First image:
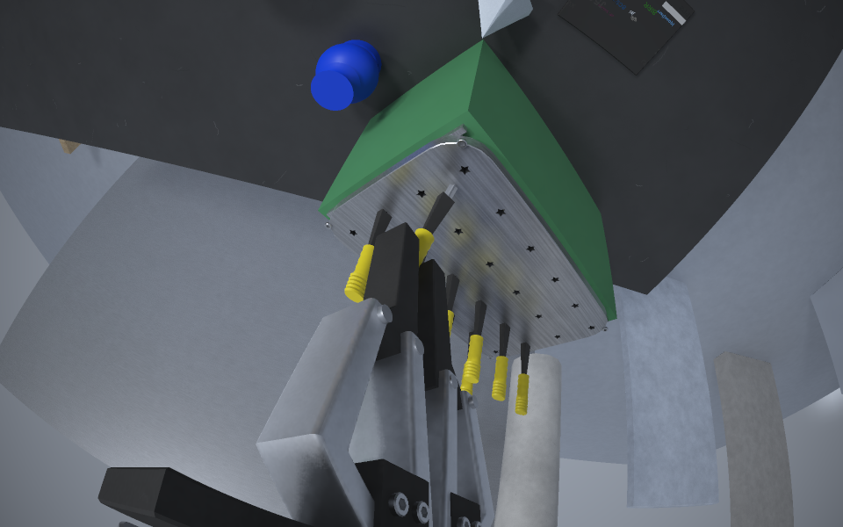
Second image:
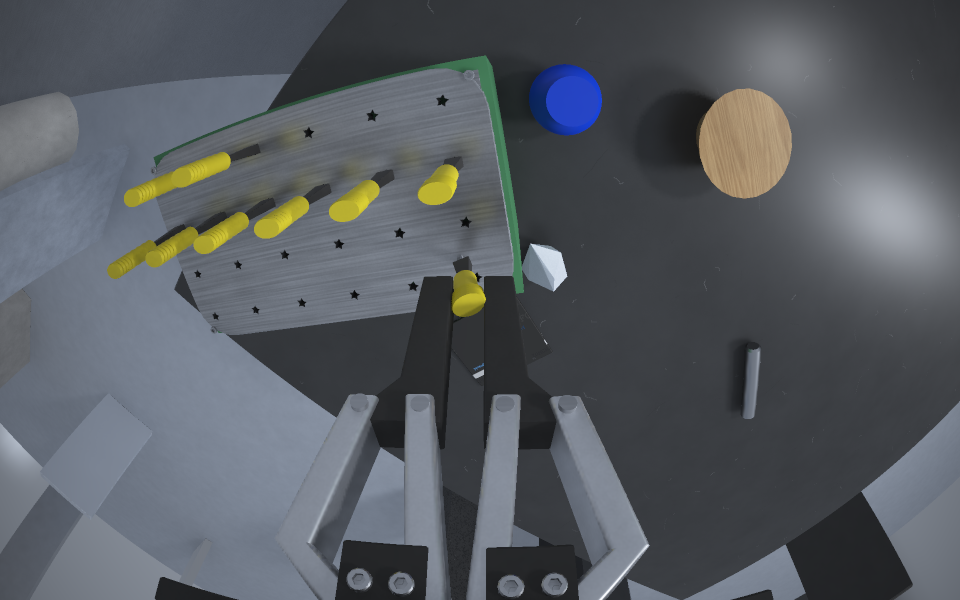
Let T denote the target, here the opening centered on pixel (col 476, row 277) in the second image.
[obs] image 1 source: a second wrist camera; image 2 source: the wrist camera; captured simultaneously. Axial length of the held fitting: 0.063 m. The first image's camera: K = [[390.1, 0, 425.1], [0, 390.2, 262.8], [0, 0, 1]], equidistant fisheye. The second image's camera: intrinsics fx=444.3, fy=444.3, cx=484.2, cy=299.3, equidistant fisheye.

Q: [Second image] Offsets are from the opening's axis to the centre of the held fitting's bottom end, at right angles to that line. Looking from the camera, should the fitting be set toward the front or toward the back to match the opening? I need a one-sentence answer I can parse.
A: It should be set toward the back.

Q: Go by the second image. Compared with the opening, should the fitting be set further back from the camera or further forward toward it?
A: Further back

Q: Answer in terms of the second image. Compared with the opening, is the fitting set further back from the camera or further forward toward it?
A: Further forward

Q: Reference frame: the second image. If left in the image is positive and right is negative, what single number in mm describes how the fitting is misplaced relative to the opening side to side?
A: +8 mm

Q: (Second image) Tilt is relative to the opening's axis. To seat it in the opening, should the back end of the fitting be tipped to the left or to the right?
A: left

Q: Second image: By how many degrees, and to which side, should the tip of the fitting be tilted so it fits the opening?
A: 5.3° to the right

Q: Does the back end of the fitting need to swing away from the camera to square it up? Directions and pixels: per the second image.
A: Yes

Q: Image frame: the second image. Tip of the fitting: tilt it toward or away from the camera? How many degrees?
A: Toward, 10.4°

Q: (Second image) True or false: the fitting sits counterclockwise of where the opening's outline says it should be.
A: True.

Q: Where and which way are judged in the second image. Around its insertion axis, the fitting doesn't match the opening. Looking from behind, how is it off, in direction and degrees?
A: Counter-clockwise by 12.0°
